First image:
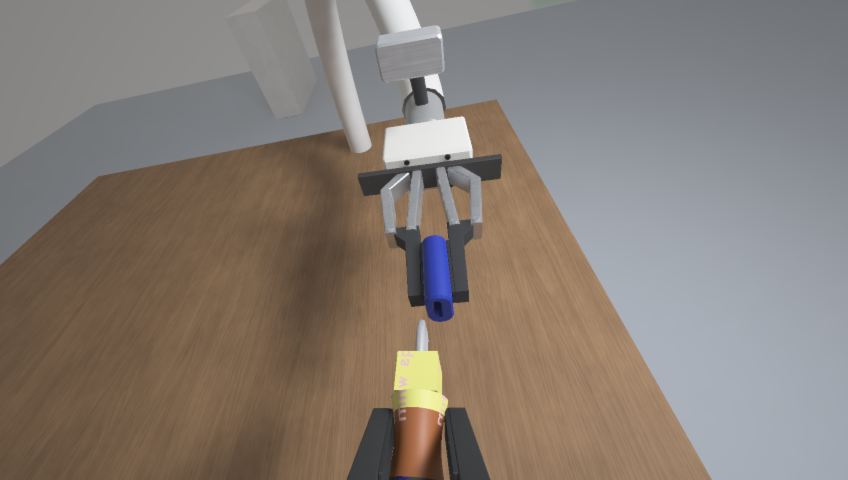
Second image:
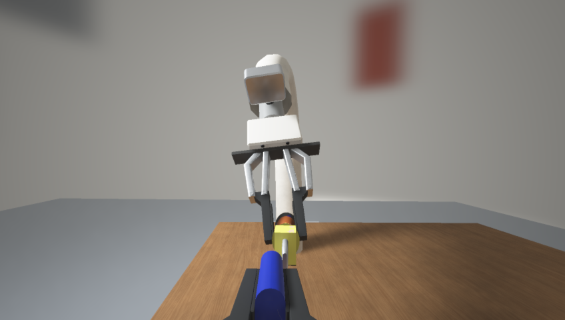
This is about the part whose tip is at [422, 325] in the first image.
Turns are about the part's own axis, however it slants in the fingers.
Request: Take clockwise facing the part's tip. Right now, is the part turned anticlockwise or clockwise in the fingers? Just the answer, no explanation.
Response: clockwise
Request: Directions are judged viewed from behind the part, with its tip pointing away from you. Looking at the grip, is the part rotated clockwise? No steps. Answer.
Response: no
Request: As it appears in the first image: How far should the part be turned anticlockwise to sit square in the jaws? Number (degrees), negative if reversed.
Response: -6
